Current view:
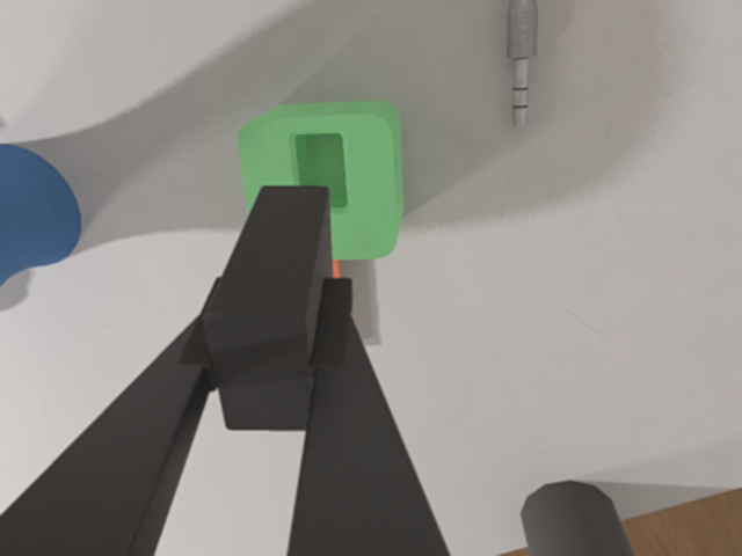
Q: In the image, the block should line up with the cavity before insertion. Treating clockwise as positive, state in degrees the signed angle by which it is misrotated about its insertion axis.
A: +3.9°
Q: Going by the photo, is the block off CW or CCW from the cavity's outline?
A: It's off 3.9° CW.
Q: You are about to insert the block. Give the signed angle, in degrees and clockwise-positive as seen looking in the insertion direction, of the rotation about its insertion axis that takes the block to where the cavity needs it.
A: -3.9°
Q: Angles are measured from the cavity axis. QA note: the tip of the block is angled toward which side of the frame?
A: Left
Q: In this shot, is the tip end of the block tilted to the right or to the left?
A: It's tilted to the left.
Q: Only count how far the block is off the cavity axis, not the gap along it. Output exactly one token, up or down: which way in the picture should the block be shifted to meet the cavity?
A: down
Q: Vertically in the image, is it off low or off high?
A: High
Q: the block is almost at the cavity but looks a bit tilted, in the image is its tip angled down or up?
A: its tip is angled up.
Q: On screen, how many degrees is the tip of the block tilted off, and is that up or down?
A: 7.9°, up
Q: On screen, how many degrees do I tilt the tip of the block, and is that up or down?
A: 7.9°, down
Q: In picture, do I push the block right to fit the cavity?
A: No
